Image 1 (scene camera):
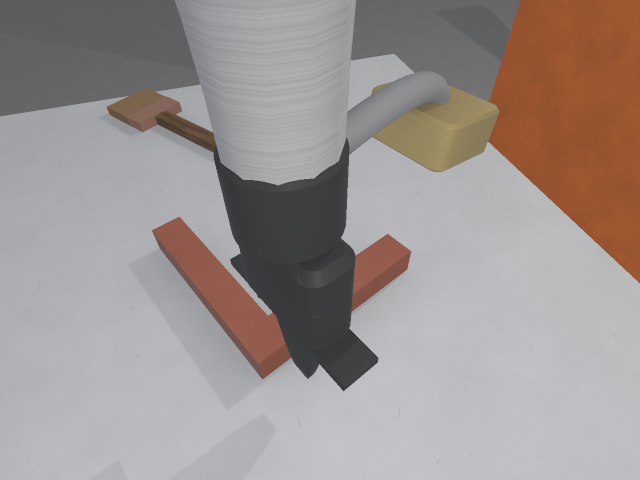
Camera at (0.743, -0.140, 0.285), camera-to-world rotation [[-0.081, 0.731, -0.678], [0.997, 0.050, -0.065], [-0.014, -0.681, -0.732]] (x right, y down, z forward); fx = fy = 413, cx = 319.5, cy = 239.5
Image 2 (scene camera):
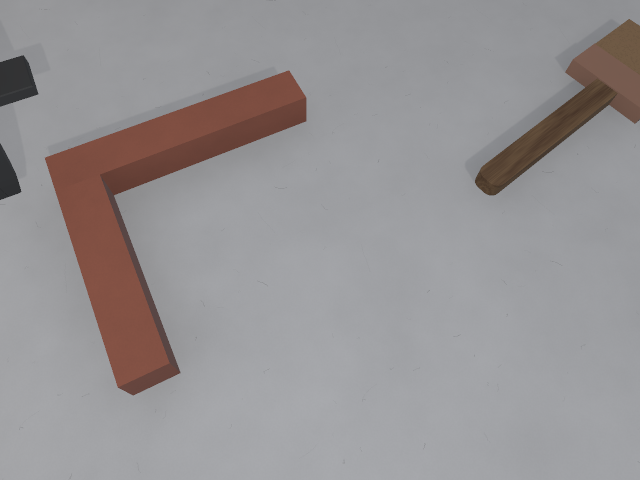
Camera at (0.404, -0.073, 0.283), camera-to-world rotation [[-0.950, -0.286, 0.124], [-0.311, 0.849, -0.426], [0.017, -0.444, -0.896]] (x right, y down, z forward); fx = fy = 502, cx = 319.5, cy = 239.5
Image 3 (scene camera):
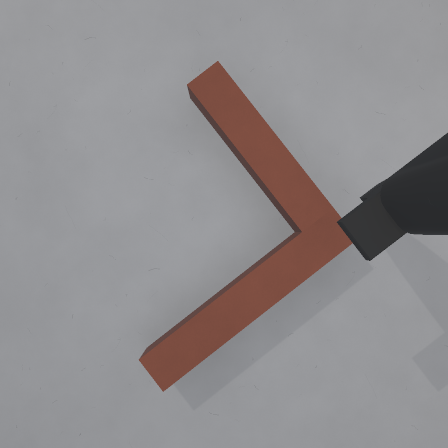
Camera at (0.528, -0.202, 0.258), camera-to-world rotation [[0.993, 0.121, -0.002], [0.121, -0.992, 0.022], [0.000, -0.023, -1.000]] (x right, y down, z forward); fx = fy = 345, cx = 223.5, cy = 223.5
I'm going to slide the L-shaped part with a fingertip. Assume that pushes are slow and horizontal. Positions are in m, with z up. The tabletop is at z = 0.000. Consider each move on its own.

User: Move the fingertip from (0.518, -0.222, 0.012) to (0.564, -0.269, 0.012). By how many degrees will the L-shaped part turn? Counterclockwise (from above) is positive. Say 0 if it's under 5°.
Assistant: 15

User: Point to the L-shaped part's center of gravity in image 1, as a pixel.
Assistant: (271, 289)

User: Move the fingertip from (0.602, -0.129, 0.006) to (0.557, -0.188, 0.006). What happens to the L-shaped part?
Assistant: It slides along with almost no turn.

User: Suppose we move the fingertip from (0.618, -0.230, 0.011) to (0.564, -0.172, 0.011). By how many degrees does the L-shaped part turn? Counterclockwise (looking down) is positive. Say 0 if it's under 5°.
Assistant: 23

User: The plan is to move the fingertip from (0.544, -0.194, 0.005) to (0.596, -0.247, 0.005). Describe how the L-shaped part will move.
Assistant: It slides along with almost no turn.

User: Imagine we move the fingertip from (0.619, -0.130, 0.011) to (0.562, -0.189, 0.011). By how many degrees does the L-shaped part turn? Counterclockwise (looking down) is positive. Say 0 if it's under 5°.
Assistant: 0

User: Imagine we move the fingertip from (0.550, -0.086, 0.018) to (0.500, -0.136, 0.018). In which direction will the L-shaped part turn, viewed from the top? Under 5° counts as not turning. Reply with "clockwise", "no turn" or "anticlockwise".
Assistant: anticlockwise

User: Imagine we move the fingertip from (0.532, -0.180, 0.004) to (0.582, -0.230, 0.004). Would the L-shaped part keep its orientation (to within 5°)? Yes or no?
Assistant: Yes

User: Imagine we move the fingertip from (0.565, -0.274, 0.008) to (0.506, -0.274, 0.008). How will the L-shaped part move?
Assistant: It slides, and turns clockwise by about 15° (seen from above).

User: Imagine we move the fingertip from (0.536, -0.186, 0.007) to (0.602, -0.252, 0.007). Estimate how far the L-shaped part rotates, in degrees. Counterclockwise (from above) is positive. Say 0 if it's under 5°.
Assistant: 0

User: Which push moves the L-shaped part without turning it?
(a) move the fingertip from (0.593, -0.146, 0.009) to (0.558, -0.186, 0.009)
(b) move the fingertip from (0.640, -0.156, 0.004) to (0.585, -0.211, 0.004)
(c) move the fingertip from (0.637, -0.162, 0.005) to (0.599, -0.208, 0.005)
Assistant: (a)
